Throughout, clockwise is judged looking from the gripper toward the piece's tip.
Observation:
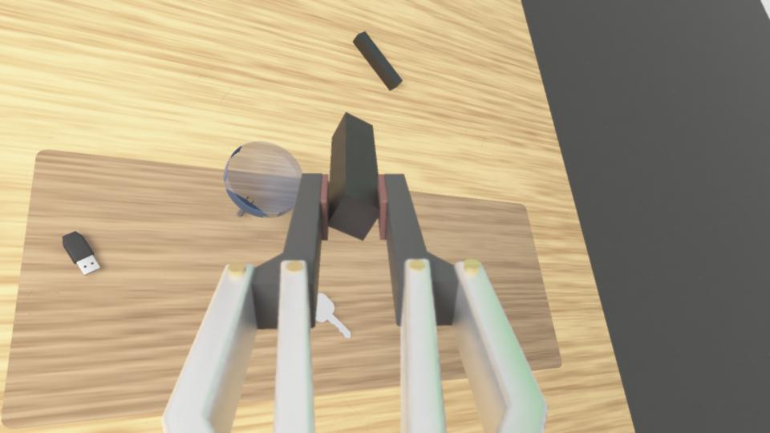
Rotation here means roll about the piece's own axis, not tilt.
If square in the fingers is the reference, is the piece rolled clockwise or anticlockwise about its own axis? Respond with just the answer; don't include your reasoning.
Clockwise

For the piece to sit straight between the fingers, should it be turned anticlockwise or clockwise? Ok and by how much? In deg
Anticlockwise, 27°
